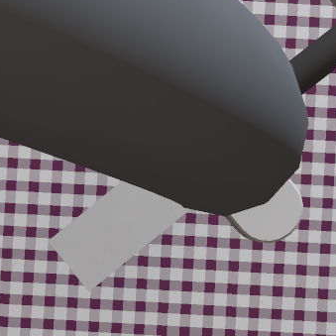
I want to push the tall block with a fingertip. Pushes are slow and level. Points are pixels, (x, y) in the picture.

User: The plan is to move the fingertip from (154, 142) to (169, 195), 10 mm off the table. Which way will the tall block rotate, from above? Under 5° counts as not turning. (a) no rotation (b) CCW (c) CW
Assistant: c
